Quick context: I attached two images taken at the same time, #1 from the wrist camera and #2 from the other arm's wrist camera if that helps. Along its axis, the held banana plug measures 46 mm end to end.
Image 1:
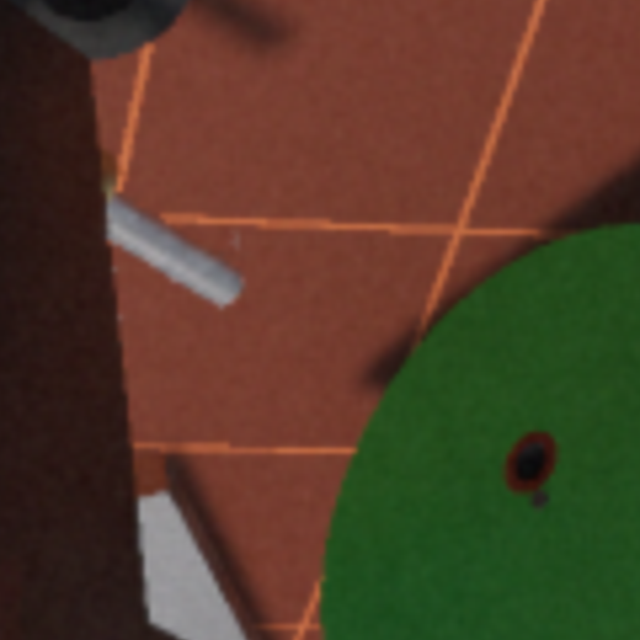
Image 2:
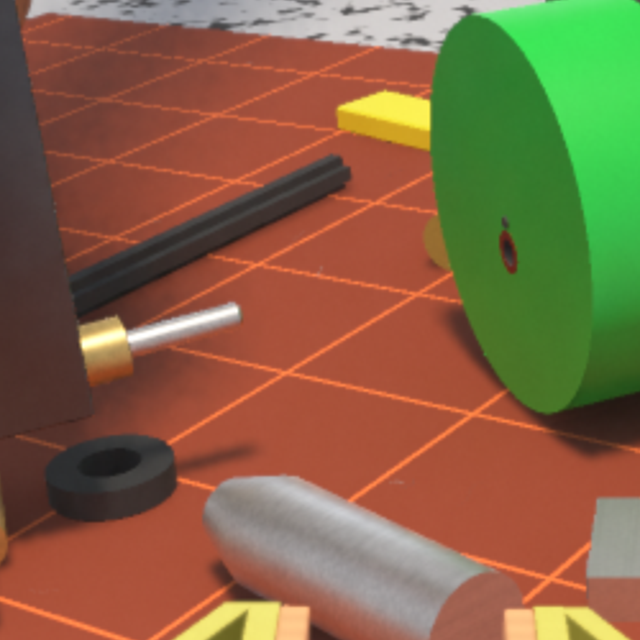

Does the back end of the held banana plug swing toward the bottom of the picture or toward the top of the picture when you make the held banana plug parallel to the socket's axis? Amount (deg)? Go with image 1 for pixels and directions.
1° down

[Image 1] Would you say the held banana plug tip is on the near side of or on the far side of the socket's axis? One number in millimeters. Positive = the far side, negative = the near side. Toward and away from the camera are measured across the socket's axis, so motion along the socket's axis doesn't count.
0.5

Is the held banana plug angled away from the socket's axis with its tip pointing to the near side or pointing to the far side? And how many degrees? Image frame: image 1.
3° to the near side
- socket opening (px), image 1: x=530, y=462
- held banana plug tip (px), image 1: x=233, y=288
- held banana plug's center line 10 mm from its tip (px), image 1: x=152, y=239
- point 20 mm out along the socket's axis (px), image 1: x=407, y=391
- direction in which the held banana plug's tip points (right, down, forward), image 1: [0.78, 0.50, 0.37]
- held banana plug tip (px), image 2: x=240, y=314
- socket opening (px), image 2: x=508, y=252
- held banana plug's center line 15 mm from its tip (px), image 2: x=143, y=340
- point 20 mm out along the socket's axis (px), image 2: x=389, y=278
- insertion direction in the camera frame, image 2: [0.92, -0.18, 0.34]
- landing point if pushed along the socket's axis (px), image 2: x=509, y=255
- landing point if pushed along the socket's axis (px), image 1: x=528, y=458
